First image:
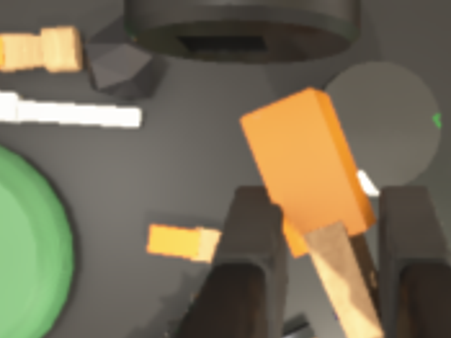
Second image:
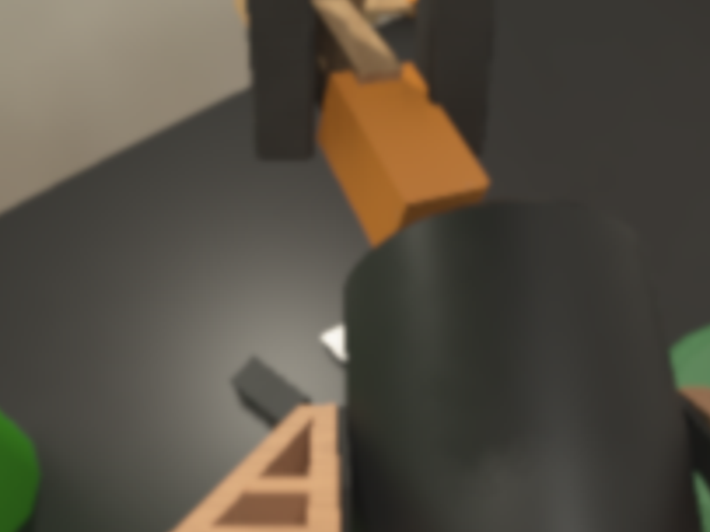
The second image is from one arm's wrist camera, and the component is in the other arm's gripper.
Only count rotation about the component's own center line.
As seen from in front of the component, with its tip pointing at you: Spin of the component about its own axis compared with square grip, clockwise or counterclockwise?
Clockwise
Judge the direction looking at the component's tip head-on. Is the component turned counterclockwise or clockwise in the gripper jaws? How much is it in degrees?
Clockwise, 11 degrees
